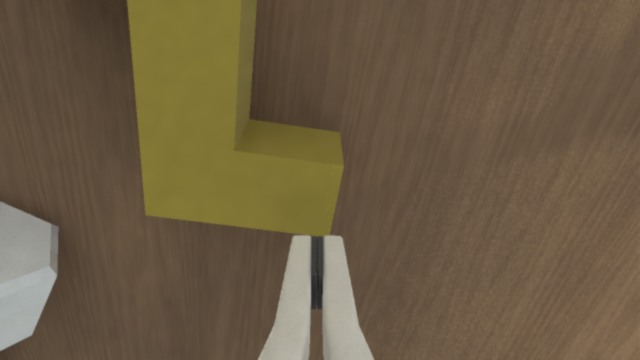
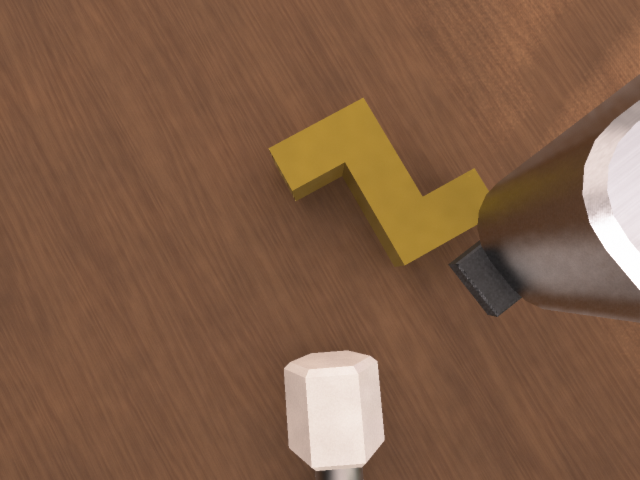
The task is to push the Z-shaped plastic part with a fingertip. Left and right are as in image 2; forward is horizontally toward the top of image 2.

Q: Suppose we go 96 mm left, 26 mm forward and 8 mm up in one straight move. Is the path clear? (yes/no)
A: yes
